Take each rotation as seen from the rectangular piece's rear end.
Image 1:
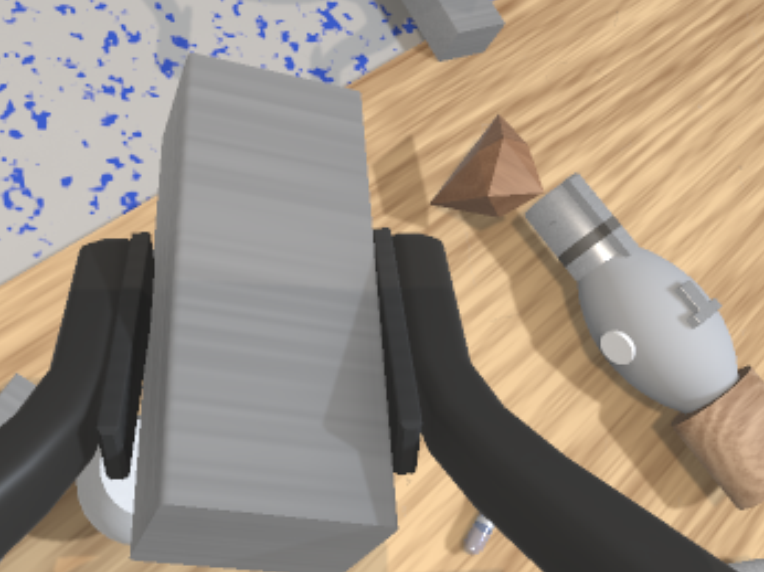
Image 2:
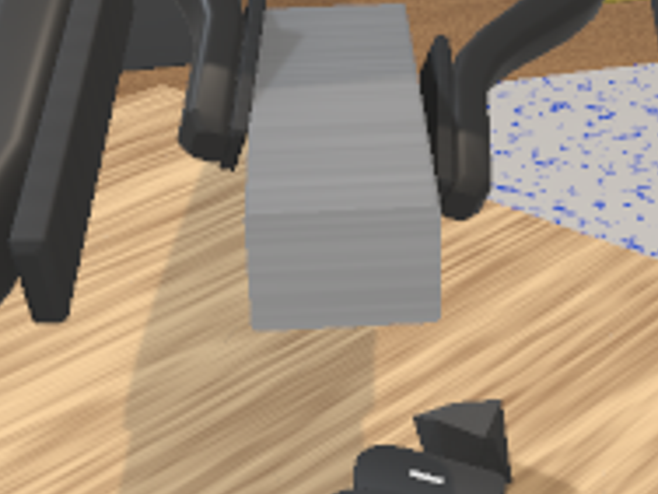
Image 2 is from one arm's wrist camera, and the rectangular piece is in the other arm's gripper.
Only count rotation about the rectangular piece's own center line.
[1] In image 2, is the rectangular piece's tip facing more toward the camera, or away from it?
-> toward
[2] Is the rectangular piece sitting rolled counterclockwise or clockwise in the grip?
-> clockwise
